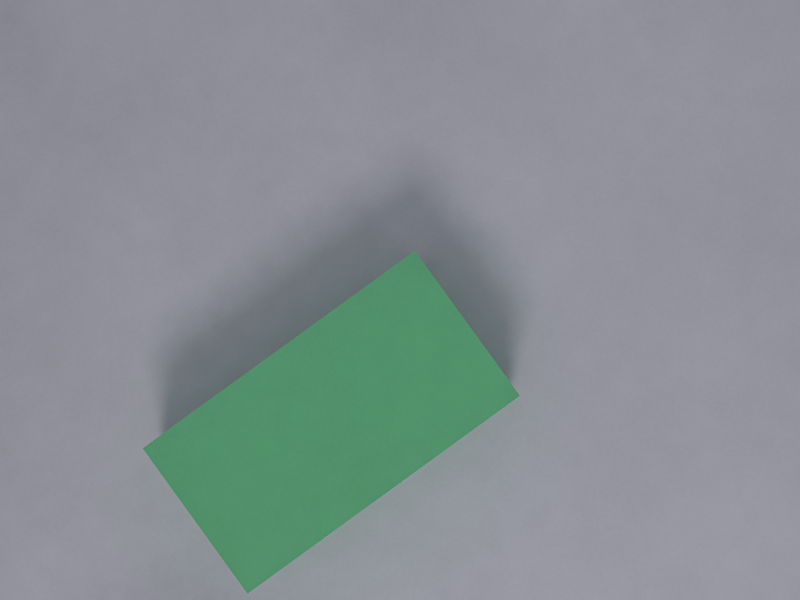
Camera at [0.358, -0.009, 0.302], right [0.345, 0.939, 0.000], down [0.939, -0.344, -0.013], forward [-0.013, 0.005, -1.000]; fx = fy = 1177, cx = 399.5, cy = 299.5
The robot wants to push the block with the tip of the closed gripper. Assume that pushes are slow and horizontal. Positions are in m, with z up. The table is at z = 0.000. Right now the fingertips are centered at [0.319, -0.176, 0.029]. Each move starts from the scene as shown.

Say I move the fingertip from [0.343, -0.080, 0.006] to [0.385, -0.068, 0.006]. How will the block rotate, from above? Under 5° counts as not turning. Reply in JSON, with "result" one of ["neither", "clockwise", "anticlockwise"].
{"result": "anticlockwise"}

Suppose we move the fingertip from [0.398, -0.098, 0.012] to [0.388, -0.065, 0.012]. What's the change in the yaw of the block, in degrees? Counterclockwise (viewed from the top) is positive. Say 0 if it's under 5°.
0
